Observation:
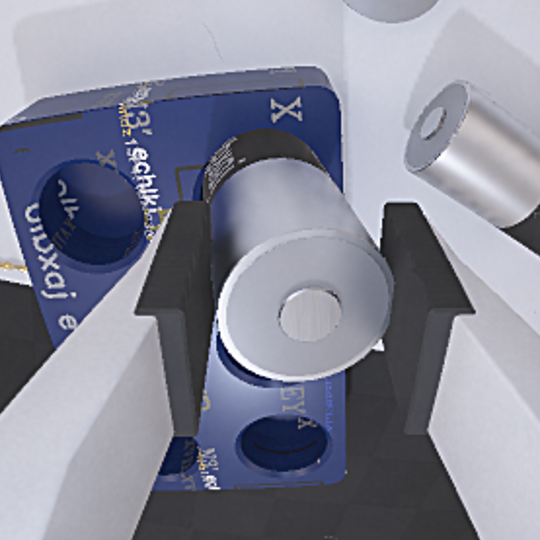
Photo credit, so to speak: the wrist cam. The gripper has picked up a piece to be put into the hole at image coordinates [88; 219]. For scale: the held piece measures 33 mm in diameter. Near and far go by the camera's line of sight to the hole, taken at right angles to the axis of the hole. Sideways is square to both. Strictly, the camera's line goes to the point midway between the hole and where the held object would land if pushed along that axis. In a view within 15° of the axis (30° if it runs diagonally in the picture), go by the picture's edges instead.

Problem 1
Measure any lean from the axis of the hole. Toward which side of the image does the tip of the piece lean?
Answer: Left

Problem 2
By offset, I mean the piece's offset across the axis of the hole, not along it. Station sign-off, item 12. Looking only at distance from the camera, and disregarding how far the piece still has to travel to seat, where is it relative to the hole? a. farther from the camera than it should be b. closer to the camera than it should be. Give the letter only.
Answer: b

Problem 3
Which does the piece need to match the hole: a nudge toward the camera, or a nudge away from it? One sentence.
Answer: It needs a nudge away from the camera.

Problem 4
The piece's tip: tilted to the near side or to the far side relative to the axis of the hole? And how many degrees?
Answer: Far side, 4 degrees

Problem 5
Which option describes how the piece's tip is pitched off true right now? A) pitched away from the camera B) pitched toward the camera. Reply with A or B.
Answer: A
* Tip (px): (263, 186)
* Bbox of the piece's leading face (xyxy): [202, 128, 322, 240]
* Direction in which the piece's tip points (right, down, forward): [-0.15, -0.51, 0.84]
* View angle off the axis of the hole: 31 degrees
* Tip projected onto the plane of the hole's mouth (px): (263, 182)
